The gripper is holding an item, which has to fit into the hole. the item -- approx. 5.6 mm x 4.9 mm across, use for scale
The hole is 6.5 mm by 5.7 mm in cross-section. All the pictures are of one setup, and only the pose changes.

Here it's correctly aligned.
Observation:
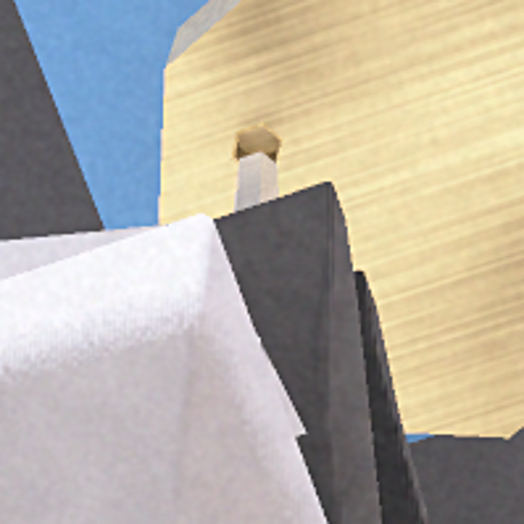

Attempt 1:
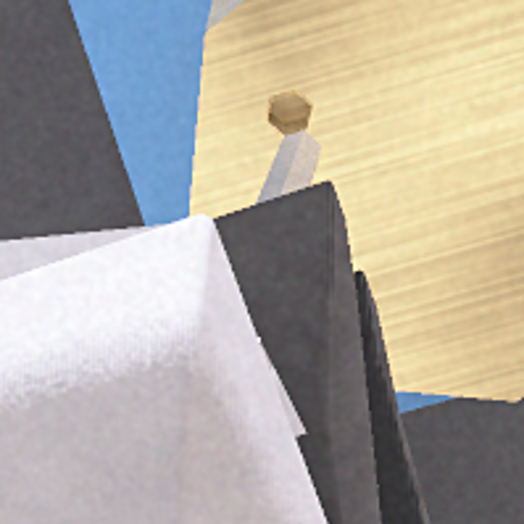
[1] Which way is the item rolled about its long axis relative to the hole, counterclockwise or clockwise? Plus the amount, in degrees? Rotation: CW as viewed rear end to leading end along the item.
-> 2° counterclockwise
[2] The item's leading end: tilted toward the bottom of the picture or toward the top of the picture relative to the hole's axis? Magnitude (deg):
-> 4° up
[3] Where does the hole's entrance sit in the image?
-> (290, 114)
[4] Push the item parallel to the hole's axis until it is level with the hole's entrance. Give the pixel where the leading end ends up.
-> (297, 110)
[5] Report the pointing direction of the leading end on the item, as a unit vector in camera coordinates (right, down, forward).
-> [0.14, -0.32, 0.94]

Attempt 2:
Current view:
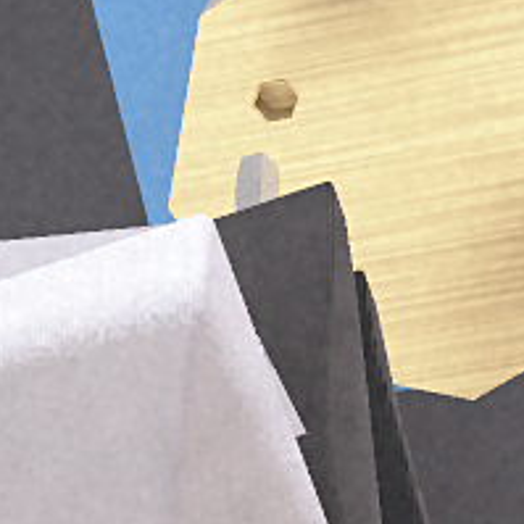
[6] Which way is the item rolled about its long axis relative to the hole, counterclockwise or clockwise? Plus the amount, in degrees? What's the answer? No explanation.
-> 5° counterclockwise
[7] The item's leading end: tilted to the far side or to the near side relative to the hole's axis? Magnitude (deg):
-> 3° to the far side
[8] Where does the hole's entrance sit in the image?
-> (275, 102)
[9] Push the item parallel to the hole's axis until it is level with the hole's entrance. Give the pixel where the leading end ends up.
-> (273, 113)
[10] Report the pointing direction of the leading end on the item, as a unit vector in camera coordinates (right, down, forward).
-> [0.01, -0.25, 0.97]

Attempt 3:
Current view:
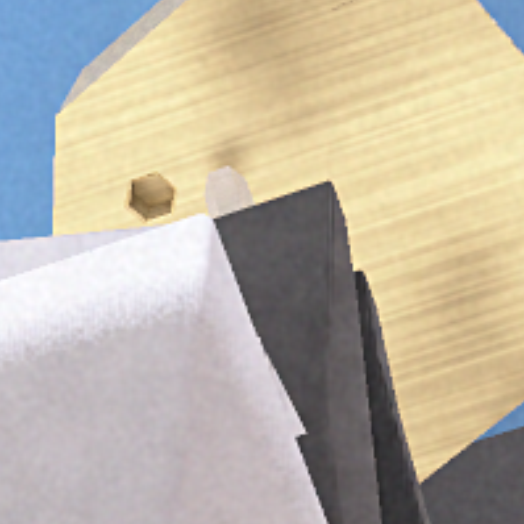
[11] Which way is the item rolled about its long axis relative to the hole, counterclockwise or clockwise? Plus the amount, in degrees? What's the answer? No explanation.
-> 0°
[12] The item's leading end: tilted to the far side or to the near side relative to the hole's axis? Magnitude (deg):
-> 4° to the far side
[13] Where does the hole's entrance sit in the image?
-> (151, 198)
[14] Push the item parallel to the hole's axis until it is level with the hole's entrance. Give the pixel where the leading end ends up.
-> (226, 173)
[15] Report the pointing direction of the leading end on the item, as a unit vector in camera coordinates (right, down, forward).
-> [-0.10, -0.21, 0.97]

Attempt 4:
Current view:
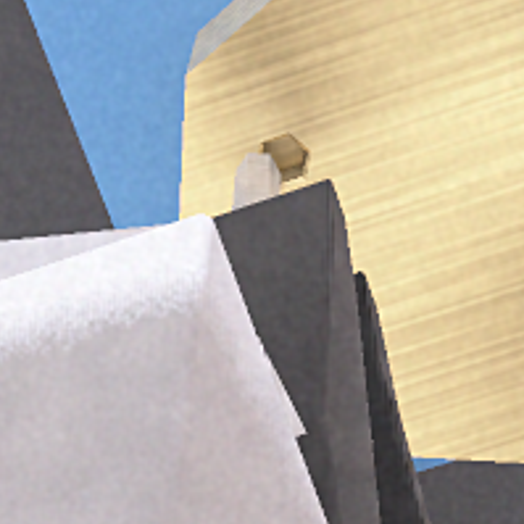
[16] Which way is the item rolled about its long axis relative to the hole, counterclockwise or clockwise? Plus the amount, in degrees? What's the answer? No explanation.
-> 23° clockwise
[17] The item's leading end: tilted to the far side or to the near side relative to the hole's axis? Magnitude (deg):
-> 0°
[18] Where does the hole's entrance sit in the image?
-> (283, 161)
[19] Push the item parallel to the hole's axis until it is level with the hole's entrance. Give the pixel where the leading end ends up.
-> (257, 171)
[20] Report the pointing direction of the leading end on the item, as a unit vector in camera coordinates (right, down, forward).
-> [0.01, -0.25, 0.97]

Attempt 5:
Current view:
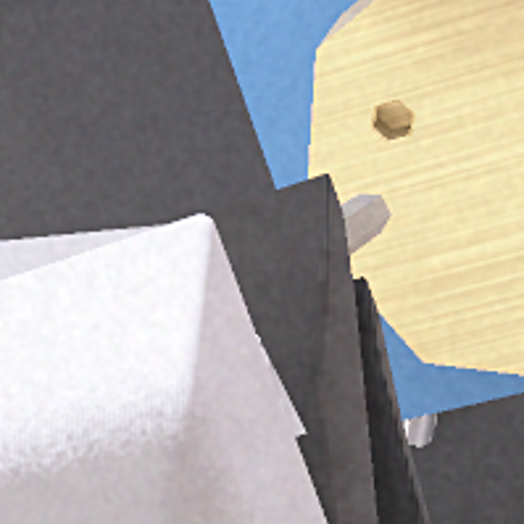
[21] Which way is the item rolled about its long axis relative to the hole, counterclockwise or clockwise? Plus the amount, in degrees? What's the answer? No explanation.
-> 18° clockwise
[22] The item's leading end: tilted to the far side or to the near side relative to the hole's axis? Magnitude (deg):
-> 3° to the far side
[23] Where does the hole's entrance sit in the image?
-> (392, 122)
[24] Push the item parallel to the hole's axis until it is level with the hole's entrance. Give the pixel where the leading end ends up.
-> (407, 116)
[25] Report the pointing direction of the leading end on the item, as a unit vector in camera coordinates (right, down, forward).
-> [0.35, -0.15, 0.92]

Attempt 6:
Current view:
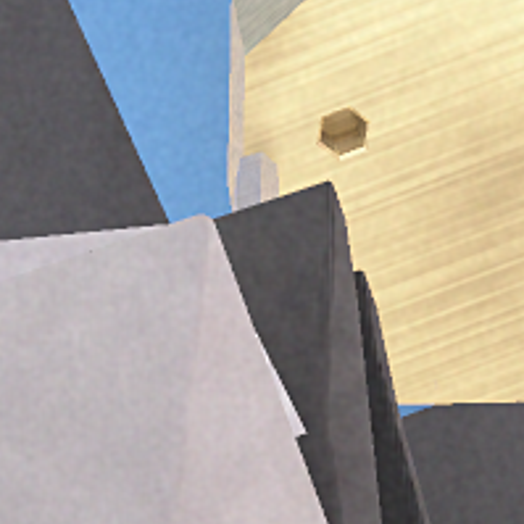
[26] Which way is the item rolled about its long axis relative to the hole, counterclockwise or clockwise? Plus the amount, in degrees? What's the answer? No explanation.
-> 3° clockwise
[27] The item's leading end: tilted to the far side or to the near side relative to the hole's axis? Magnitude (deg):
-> 8° to the far side
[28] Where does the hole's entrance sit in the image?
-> (344, 133)
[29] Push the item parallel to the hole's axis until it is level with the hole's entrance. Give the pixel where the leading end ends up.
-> (256, 170)
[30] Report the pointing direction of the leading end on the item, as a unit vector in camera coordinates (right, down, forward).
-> [0.01, -0.25, 0.97]

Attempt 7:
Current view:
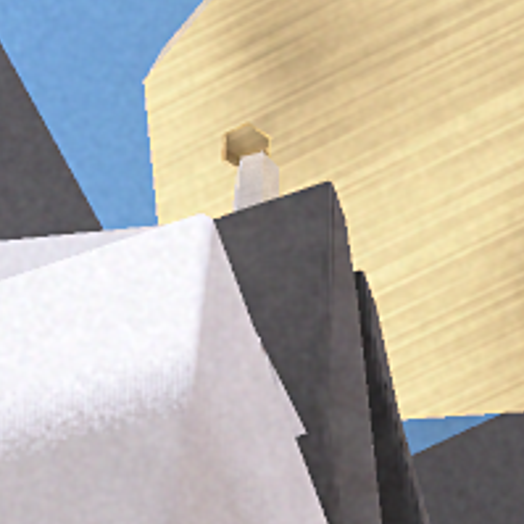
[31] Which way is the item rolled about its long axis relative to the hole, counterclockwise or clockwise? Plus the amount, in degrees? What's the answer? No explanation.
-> 12° clockwise
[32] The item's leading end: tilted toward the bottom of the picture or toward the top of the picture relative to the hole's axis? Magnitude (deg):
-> 3° up
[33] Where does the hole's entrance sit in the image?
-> (246, 149)
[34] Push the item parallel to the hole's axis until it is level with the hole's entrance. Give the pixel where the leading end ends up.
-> (259, 152)
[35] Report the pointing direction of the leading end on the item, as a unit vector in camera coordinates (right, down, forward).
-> [0.01, -0.25, 0.97]
